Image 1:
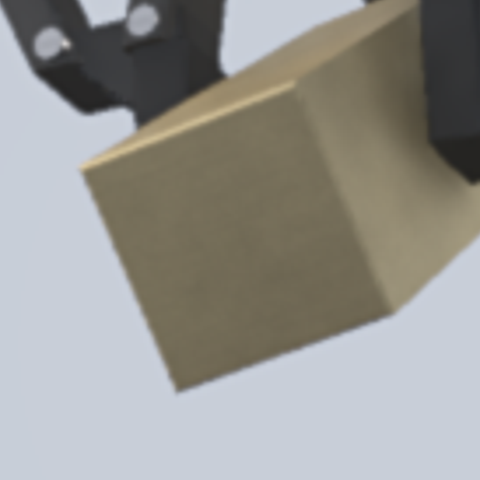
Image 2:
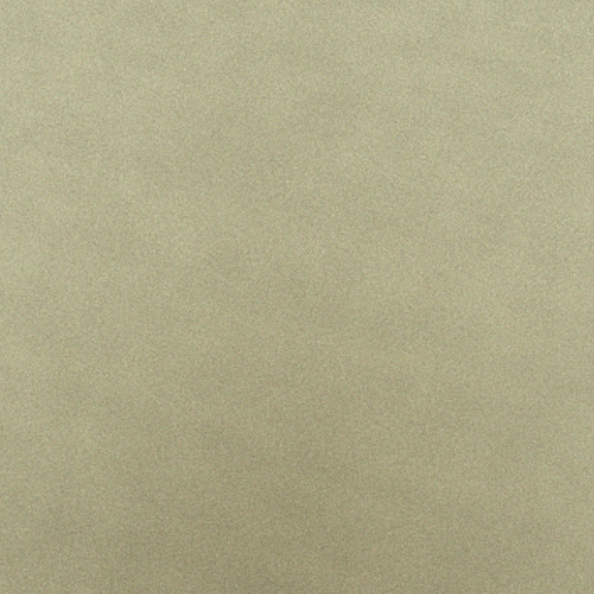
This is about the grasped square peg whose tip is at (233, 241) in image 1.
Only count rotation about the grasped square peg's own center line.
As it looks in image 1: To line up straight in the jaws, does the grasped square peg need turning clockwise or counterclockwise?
Clockwise
